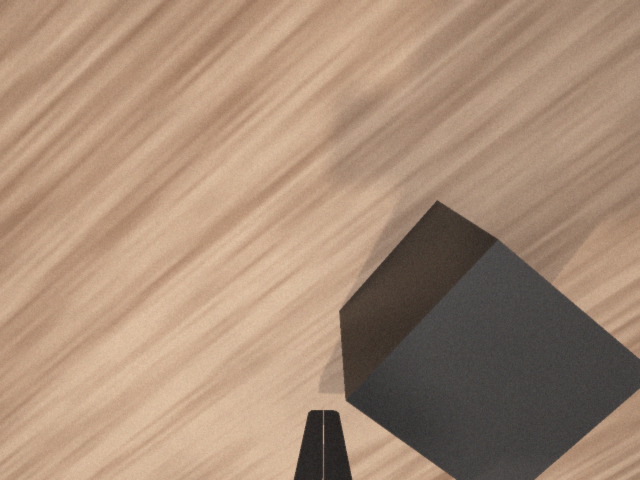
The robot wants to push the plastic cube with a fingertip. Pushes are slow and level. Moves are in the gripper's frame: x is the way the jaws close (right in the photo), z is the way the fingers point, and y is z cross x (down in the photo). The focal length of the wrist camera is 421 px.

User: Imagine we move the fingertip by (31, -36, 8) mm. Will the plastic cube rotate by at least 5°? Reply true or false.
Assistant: true

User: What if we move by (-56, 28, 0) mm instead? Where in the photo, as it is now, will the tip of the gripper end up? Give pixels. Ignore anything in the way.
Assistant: (160, 468)
